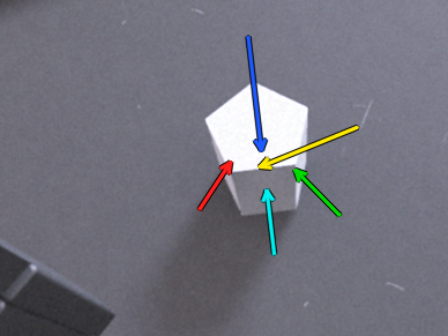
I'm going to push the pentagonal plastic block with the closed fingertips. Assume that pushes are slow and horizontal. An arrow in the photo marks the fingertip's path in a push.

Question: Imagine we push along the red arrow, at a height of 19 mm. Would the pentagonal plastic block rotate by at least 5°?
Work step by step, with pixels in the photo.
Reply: The push goes from (199, 208) to (230, 162).
In the photo, it goes mostly up.
The center of mass is at (262, 155).
The push's line passes left of the center of mass.
Pushing up, left of the center of mass, turns it clockwise.
Answer: Yes
